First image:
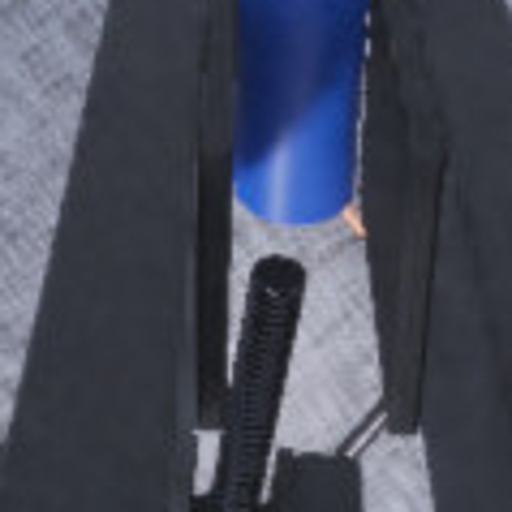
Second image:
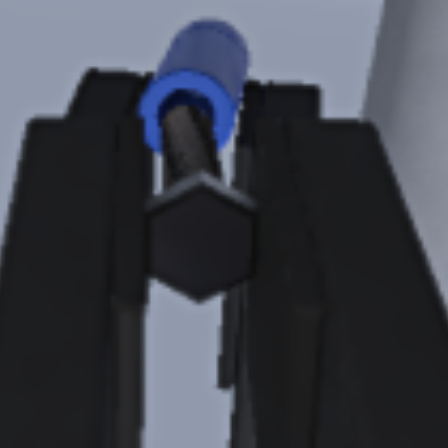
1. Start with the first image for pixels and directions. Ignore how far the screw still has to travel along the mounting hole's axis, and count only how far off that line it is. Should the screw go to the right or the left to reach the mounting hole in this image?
The right

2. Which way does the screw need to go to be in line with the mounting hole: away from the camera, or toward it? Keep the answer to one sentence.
It needs to go toward the camera.

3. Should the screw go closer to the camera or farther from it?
Closer

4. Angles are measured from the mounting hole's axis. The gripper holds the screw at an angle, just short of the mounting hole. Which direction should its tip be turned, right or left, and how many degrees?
Left, 6.5 degrees

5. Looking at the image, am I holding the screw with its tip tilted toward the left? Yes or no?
No

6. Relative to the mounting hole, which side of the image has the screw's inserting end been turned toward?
Right
